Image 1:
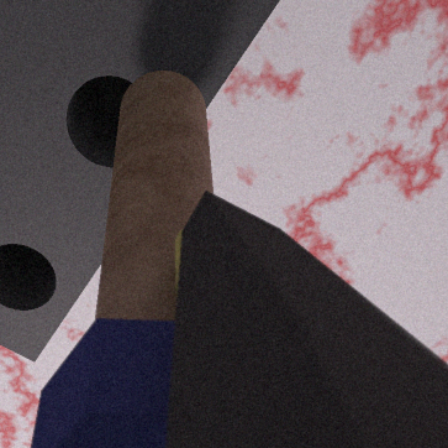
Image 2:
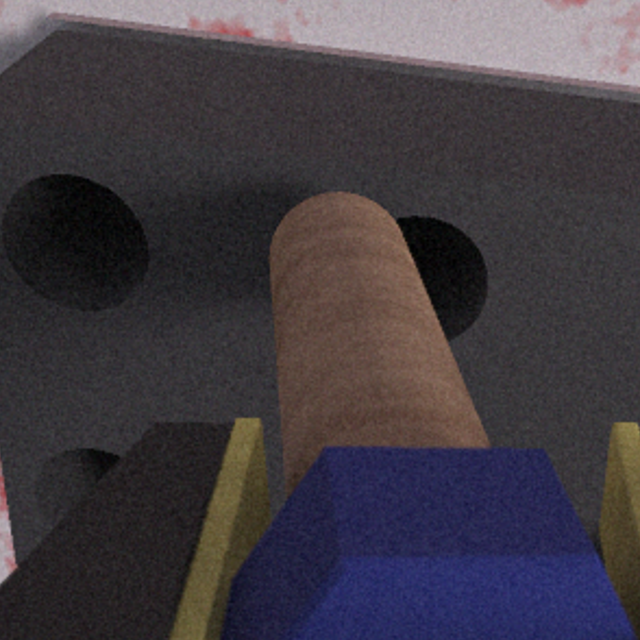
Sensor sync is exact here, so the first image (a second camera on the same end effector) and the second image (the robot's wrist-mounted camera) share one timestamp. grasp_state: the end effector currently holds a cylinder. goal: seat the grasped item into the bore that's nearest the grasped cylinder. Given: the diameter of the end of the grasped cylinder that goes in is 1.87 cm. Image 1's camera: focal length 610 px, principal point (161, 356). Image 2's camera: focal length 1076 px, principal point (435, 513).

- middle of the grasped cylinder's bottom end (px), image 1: (163, 114)
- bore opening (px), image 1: (110, 123)
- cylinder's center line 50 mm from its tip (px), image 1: (161, 257)
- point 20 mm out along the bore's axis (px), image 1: (103, 150)
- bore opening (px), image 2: (417, 284)
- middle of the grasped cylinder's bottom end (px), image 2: (338, 261)
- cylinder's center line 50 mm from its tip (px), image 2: (378, 428)
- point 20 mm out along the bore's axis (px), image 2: (414, 347)
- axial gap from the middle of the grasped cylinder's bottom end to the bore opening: 12.1 mm
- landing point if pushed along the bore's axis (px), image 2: (345, 227)
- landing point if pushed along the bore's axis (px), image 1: (163, 100)
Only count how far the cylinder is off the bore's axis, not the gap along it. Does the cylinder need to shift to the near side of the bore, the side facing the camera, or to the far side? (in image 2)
far
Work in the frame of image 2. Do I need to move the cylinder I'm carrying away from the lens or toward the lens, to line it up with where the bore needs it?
I need to move it away from the lens.
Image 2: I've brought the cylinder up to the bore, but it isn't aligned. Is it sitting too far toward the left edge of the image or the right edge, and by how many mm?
The left edge, 11.5 mm
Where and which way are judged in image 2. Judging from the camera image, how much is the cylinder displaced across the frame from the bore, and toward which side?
11.5 mm toward the left
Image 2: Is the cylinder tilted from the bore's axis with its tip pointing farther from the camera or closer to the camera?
farther
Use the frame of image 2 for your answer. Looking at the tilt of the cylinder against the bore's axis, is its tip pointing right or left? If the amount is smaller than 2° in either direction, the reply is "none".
left
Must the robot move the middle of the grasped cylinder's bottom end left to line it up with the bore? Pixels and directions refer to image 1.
yes
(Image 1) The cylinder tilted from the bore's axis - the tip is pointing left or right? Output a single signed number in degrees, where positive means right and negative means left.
0.0
